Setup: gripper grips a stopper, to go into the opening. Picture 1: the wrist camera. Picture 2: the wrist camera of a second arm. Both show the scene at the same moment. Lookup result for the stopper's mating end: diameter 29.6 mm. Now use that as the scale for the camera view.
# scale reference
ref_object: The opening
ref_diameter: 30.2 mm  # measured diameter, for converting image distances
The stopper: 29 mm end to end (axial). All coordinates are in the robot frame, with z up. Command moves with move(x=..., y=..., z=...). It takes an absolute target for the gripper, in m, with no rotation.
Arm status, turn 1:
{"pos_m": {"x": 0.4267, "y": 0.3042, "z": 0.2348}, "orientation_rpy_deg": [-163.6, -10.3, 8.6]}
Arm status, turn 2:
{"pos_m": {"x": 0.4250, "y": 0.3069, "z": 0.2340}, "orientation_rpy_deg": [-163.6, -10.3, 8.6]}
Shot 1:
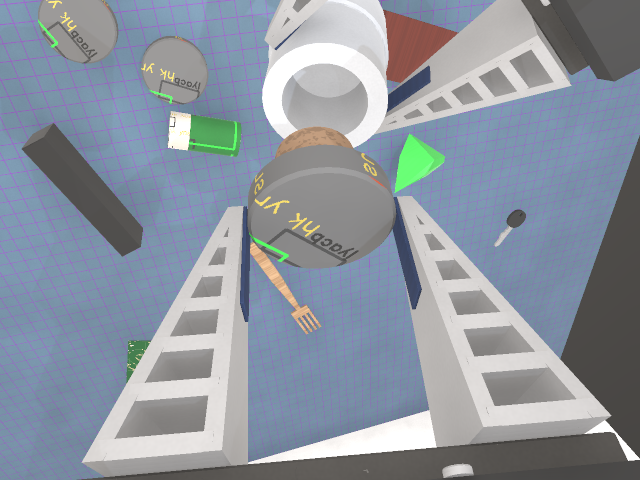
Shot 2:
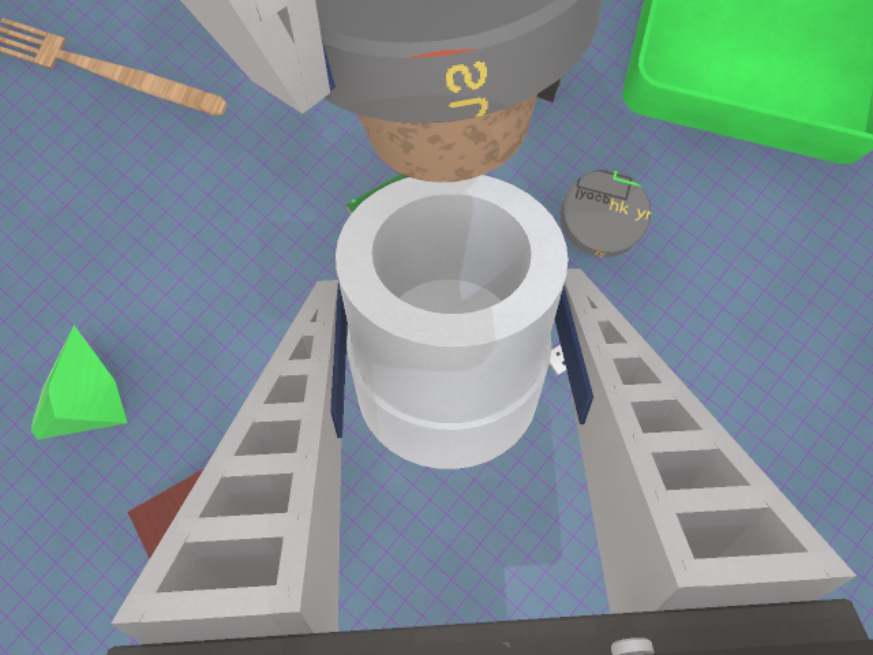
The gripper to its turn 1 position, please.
move(x=0.4267, y=0.3042, z=0.2348)

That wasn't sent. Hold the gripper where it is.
move(x=0.4250, y=0.3069, z=0.2340)
